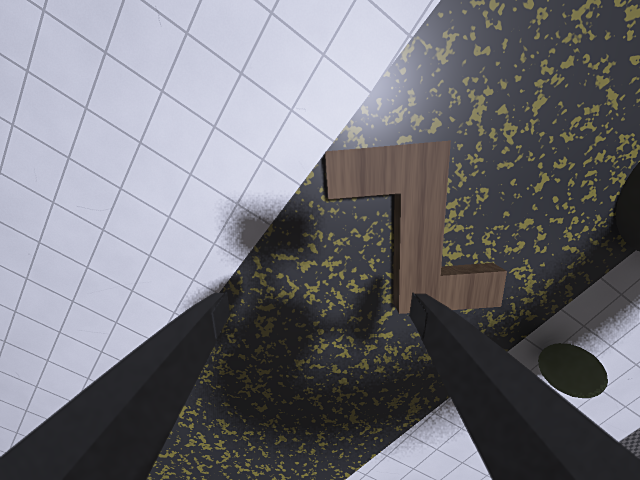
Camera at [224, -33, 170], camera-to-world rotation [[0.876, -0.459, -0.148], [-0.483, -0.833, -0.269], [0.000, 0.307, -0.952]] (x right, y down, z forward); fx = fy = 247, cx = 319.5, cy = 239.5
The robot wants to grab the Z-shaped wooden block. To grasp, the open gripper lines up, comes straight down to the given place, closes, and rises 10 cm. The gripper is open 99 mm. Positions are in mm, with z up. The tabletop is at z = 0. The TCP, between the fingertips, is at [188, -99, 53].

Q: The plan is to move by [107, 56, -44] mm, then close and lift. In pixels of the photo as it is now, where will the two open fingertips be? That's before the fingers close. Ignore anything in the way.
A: [348, 114] and [516, 114]

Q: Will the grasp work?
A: No.
